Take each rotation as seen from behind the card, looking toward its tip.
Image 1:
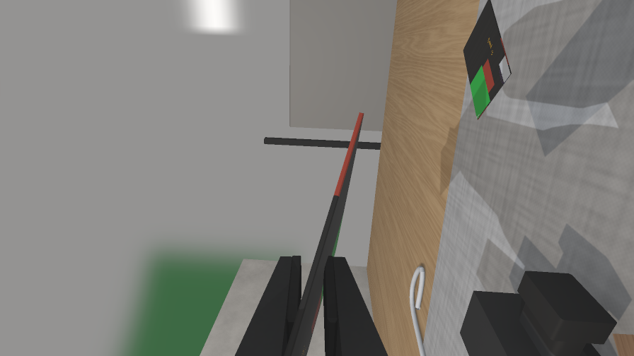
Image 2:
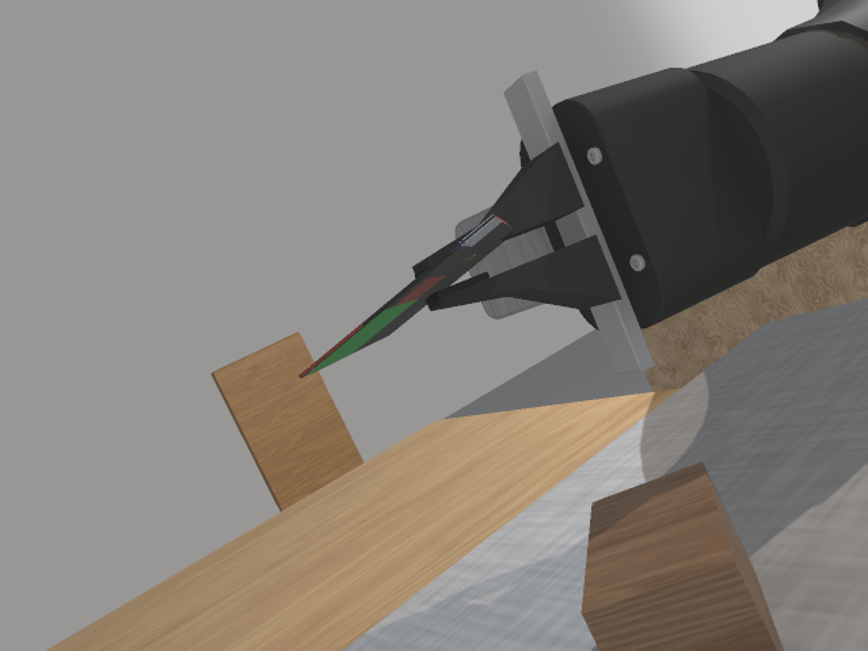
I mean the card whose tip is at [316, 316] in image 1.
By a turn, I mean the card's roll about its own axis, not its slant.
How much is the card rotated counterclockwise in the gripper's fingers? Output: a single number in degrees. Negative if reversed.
-16.7

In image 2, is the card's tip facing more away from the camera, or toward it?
Toward

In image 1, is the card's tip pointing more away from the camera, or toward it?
Away
